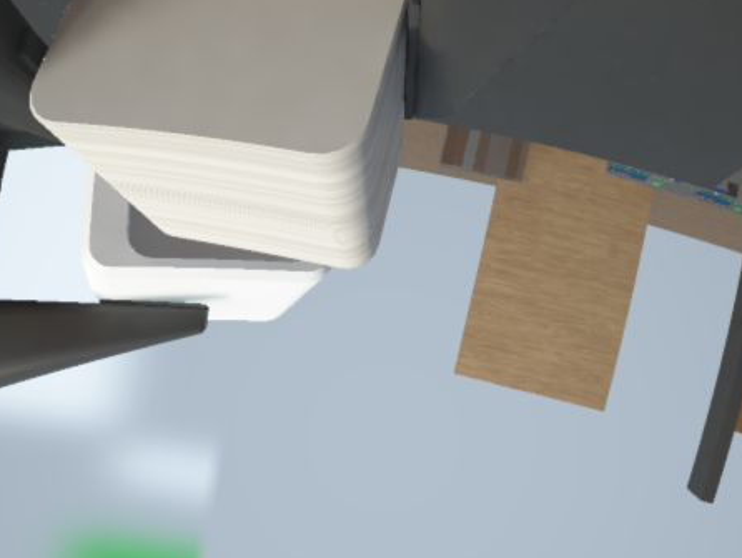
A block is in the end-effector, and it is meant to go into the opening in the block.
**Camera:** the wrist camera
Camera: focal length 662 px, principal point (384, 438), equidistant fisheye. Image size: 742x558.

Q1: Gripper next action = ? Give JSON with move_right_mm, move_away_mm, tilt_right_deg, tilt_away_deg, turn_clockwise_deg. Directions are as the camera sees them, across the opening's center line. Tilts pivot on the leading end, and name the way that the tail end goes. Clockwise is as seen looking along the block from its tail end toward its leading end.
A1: {"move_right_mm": -9.4, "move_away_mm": 6.7, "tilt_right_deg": 19, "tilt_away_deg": 8, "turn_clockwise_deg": -14}
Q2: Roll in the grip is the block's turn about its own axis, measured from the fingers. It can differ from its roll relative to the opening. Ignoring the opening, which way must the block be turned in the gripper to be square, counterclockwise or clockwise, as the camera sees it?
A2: It must be turned counterclockwise in the gripper.
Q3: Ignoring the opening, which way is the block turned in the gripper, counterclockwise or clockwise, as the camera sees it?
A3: It's turned clockwise in the gripper.
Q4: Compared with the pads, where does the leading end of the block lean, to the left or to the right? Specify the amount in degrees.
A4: 0 degrees
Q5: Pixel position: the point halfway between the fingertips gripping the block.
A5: (252, 115)
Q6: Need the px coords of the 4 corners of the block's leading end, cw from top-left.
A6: (193, 97), (405, 131), (369, 272), (150, 230)
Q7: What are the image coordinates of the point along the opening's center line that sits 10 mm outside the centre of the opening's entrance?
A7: (229, 182)
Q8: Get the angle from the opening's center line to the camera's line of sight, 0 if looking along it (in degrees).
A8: 22
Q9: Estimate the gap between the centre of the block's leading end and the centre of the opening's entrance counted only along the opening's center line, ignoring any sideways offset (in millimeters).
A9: 39
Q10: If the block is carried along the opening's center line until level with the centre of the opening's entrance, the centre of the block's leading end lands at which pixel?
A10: (246, 231)
